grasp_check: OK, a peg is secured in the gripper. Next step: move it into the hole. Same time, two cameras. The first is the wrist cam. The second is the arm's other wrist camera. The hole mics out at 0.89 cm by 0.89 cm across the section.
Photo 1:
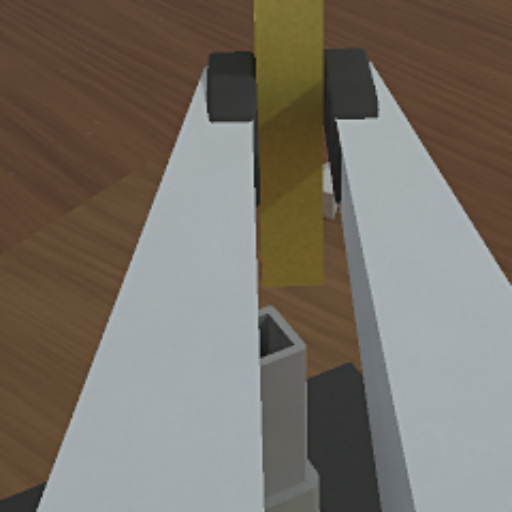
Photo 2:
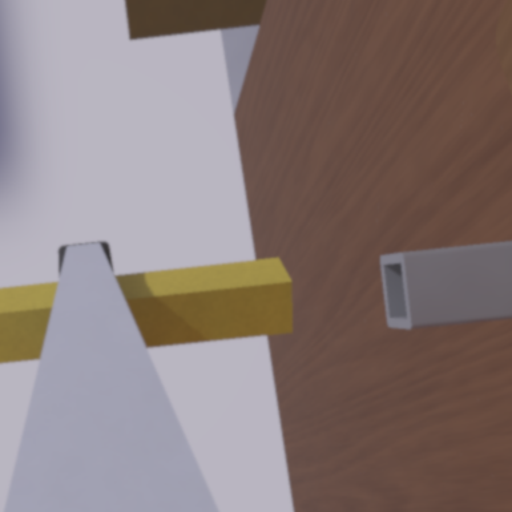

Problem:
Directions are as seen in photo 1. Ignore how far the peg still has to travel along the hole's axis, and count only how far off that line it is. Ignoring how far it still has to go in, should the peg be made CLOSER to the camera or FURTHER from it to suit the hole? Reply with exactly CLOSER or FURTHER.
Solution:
FURTHER
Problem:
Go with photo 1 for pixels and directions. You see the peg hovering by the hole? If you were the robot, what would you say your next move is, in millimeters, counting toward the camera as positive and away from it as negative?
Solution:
-7.3 mm
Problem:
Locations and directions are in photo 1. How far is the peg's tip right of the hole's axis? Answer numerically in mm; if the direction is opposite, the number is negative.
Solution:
5.5
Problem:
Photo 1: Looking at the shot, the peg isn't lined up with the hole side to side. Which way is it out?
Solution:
Right
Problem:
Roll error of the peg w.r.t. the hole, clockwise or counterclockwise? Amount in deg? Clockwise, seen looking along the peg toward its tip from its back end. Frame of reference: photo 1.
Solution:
26.9° clockwise
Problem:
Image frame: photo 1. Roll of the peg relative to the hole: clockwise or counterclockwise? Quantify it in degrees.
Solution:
26.9° clockwise
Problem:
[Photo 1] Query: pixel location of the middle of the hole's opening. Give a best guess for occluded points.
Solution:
(257, 337)
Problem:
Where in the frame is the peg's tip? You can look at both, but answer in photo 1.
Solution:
(291, 267)
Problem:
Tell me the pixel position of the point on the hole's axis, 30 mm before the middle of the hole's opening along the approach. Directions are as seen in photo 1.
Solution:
(252, 179)
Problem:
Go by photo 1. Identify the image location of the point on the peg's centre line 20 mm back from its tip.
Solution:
(289, 150)
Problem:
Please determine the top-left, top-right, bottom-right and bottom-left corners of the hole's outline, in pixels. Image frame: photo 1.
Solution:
(220, 330), (268, 313), (294, 345), (245, 364)
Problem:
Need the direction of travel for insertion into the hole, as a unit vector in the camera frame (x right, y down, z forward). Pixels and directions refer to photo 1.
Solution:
[0.03, 0.90, 0.43]
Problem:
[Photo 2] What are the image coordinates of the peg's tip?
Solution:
(285, 294)
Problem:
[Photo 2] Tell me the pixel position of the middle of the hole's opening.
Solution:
(395, 291)
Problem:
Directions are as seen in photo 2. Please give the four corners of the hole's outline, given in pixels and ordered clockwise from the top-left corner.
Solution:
(383, 264), (400, 262), (407, 319), (389, 317)
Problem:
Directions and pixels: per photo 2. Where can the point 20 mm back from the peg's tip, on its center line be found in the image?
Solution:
(155, 308)
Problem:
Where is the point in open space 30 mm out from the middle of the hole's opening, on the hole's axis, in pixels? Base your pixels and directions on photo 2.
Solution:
(209, 310)
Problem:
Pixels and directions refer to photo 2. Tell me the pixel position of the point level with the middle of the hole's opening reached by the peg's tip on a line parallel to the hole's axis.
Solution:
(413, 281)
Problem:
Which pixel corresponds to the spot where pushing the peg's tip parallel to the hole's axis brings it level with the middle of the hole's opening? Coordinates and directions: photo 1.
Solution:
(292, 369)
